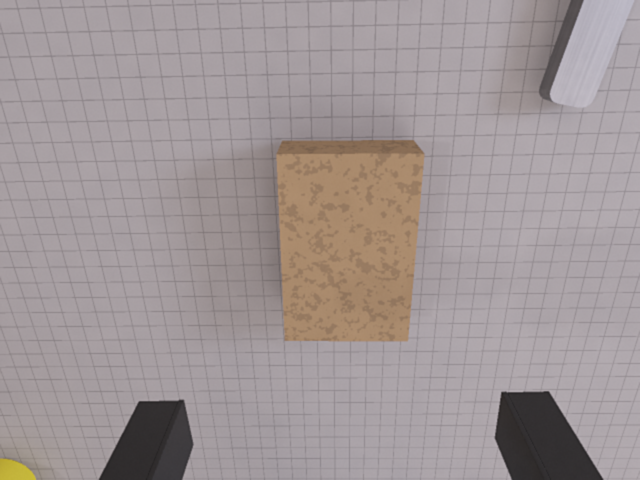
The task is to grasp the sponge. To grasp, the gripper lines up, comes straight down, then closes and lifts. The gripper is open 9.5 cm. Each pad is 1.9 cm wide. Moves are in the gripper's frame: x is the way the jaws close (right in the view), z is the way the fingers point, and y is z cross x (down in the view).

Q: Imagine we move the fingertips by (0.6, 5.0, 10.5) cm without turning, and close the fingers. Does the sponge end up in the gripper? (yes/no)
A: no
